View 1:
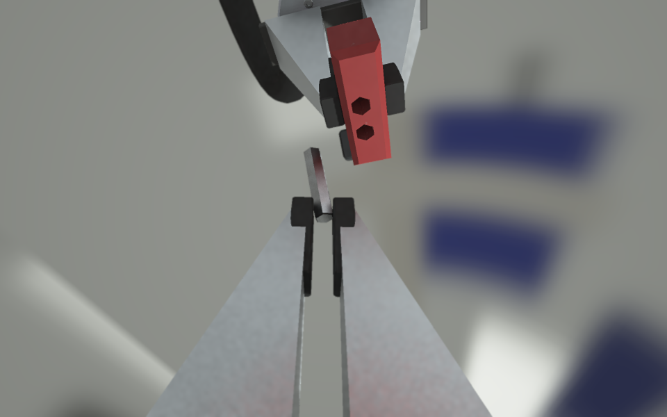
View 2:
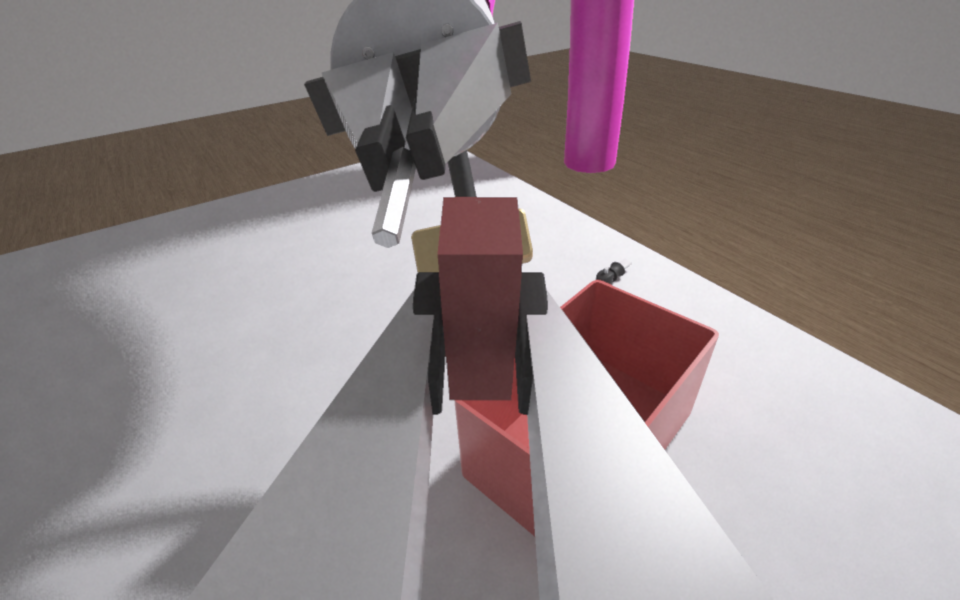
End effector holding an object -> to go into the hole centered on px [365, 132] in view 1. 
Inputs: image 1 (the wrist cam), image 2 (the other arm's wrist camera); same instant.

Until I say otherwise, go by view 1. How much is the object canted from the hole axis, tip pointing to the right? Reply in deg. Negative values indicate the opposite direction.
-5
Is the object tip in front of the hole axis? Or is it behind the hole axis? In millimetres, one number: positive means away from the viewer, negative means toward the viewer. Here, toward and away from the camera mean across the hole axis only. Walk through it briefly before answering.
Tip at (312, 152), hole at (365, 132)
Gap along the axis ≈ 0.7 mm
Pushed straight in, it lands at (312, 151)
Its miss has a component of 11.0 px away from the viewer
Scale that way ≈ 1.93 px/mm
Offset = 11.0 / 1.93 = 5.7 mm
Answer: 5.7
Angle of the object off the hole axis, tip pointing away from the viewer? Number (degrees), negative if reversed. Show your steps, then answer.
Tip at (312, 152)
30 mm back along its center line: (323, 211)
If it were straight, that would be at (314, 204)
The difference has a component of 9.6 px away from the viewer
At about 1.8 px/mm, that's 9.6 / 1.8 = 5.3 mm
Its rear end leans asin(5.3 / 30) = 10° that way, so its tip points toward the viewer
Answer: -10
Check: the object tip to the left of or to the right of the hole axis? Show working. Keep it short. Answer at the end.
Tip at (312, 152), hole at (365, 132)
Gap along the axis ≈ 0.7 mm
Pushed straight in, it lands at (312, 151)
Its miss has a component of 55.2 px to the left
Scale that way ≈ 2.38 px/mm
Offset = 55.2 / 2.38 = 23.2 mm
Answer: Left
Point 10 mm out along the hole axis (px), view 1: (368, 147)
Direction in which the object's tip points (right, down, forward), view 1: [-0.18, -0.84, 0.51]
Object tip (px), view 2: (385, 239)
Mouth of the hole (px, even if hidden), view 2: (475, 252)
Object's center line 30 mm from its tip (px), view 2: (403, 163)
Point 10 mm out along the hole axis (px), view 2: (475, 229)
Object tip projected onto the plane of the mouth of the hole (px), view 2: (384, 241)
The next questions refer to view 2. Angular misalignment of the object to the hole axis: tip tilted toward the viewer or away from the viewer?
Away
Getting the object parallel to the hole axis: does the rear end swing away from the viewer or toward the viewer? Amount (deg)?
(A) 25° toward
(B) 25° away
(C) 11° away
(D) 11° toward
C
